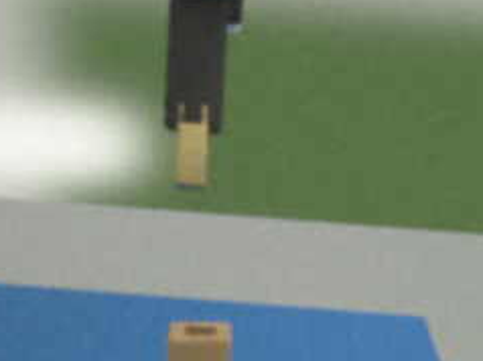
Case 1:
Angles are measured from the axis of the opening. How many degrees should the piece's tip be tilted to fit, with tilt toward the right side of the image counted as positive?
3.1°
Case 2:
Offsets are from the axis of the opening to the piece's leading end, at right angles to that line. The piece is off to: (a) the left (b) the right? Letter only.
a
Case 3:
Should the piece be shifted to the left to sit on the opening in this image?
No
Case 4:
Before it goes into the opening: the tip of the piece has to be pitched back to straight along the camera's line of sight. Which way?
Away from the lens
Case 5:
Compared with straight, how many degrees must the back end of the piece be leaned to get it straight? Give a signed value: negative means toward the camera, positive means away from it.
-20.0°
